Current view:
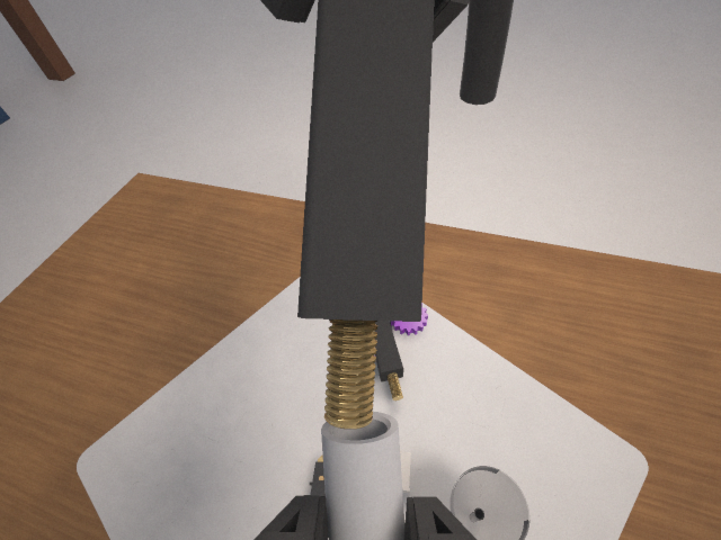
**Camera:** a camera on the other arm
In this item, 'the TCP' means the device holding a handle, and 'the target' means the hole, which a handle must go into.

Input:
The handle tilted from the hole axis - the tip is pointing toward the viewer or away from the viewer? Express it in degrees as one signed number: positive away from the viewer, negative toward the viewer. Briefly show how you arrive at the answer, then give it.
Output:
If it were straight, the handle would be seen about 68° from end-on
It's seen about 66° from end-on
Its tail end leans 68 - 66 = 2° toward the viewer, so its tip points away from the viewer
=> 2
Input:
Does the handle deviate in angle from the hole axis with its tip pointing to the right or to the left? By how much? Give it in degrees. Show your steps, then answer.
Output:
Tip at (348, 418)
50 mm back along its center line: (362, 165)
If it were straight, that would be at (331, 168)
The difference has a component of 29.9 px to the right
At about 5.1 px/mm, that's 29.9 / 5.1 = 5.9 mm
Its tail end leans asin(5.9 / 50) = 7° that way, so its tip points to the left
=> 7° left
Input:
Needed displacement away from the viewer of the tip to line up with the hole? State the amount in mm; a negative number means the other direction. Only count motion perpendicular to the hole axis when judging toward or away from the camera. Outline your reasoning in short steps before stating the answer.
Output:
Tip at (348, 418), hole at (359, 425)
Gap along the axis ≈ 1.7 mm
Pushed straight in, it lands at (348, 427)
Its miss has a component of 0.5 px toward the viewer
Scale that way ≈ 2.1 px/mm
Offset = 0.5 / 2.1 = 0.2 mm
=> 0.2
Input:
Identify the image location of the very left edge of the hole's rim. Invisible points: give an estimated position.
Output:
(332, 428)
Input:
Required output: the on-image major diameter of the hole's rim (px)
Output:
55
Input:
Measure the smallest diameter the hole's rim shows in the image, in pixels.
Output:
23
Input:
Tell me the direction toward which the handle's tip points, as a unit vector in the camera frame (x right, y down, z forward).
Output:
[-0.05, 1.00, 0.05]
